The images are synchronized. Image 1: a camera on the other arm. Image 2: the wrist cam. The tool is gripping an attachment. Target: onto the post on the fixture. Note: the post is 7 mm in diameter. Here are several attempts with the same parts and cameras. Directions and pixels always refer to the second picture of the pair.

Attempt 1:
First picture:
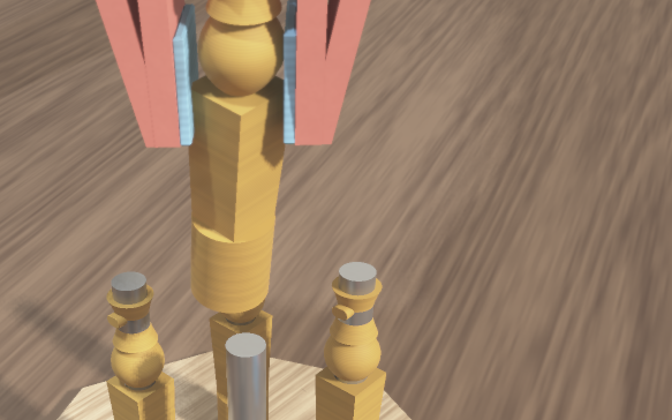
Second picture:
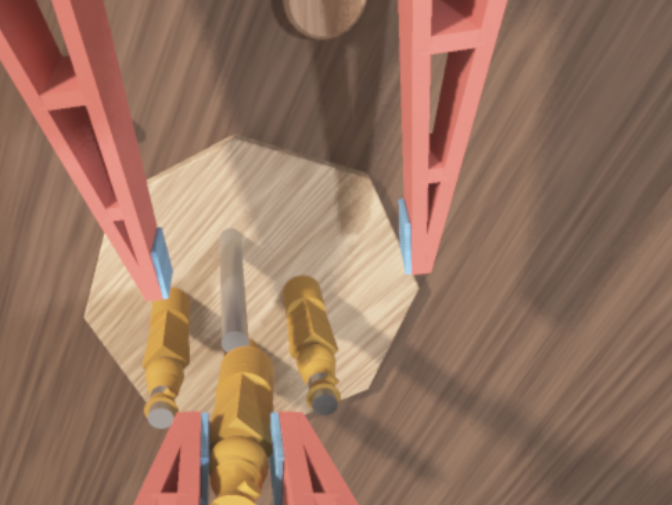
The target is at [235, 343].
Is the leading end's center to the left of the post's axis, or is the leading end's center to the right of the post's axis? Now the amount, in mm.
Right, 2 mm
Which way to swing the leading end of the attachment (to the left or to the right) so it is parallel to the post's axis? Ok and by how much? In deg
Left, 3.9°
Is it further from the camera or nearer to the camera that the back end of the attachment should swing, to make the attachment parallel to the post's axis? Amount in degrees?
Further, 10.5°
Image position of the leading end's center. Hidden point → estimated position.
[246, 370]
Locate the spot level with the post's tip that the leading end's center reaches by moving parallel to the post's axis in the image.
[245, 343]
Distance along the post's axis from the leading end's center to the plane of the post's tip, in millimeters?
12 mm

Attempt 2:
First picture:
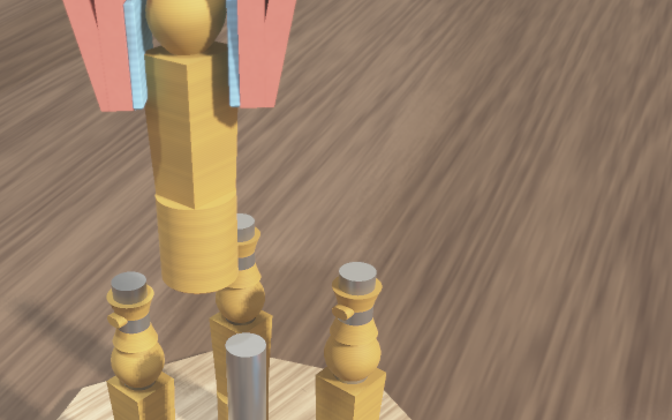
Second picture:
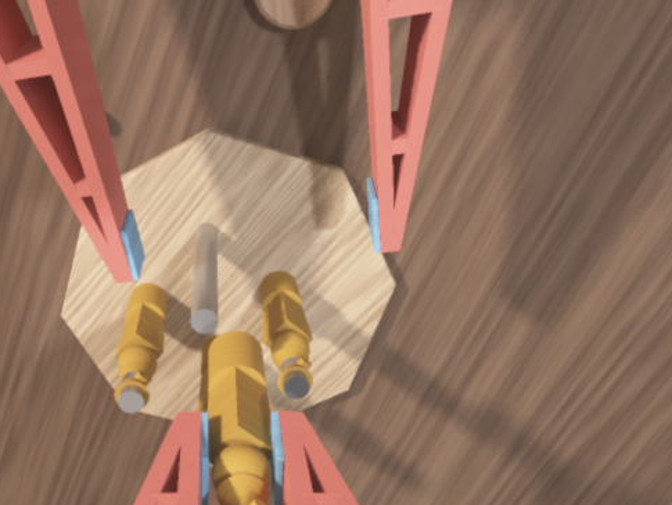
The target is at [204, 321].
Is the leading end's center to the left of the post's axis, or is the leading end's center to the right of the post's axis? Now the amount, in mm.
Right, 7 mm
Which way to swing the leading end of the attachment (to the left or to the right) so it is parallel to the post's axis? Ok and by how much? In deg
0.0°
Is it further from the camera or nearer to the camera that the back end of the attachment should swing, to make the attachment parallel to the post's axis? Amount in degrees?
Nearer, 2.2°
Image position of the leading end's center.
[235, 353]
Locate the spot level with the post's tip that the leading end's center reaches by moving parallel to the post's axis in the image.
[234, 327]
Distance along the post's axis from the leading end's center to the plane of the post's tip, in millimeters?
13 mm

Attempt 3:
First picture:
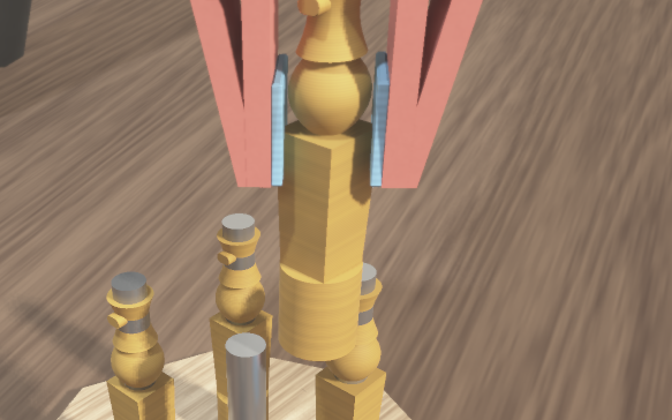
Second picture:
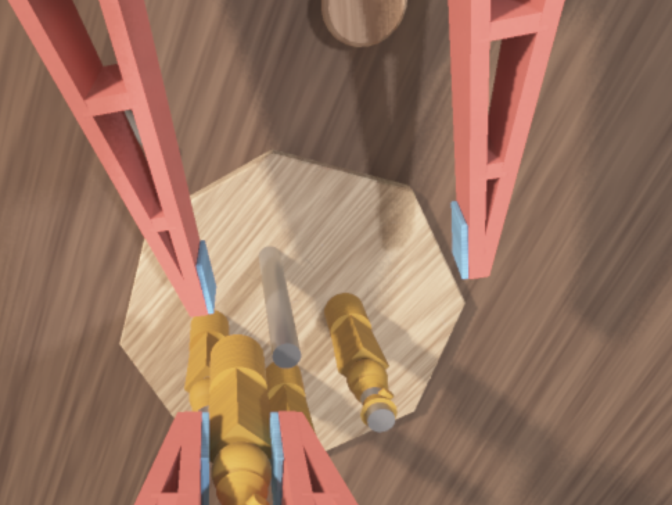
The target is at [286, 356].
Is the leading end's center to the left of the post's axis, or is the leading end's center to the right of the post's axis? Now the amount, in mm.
Left, 12 mm
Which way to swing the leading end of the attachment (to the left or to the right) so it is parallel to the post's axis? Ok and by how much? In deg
Left, 0.5°
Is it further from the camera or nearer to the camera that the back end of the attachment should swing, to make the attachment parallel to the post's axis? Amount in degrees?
Further, 0.1°
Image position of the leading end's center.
[237, 357]
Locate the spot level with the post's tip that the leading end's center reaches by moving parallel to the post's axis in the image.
[236, 351]
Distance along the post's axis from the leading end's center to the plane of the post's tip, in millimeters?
3 mm

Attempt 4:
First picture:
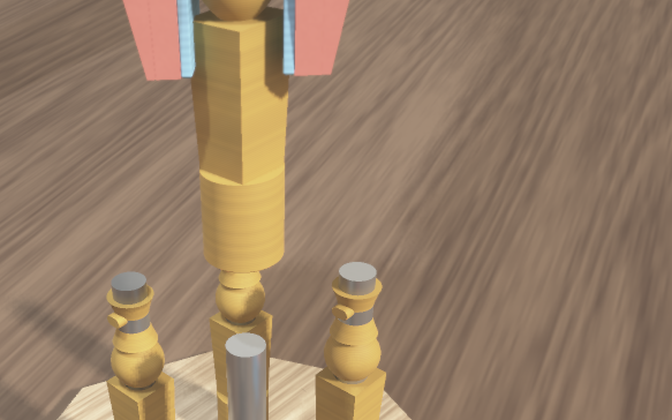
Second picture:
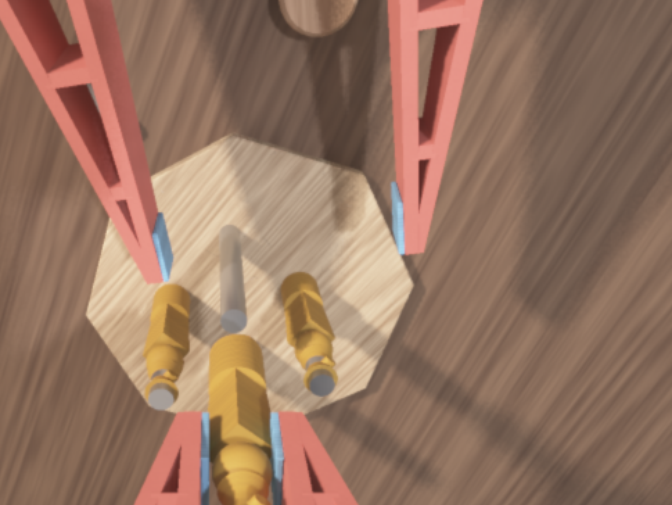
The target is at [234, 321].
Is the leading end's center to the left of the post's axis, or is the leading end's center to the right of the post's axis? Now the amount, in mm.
0 mm
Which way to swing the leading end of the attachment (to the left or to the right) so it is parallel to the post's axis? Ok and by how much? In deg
0.0°
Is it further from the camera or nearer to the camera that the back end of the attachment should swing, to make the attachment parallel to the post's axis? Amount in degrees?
0.0°
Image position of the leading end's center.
[235, 357]
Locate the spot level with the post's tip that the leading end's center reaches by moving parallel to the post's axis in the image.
[234, 321]
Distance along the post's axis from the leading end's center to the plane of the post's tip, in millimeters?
18 mm
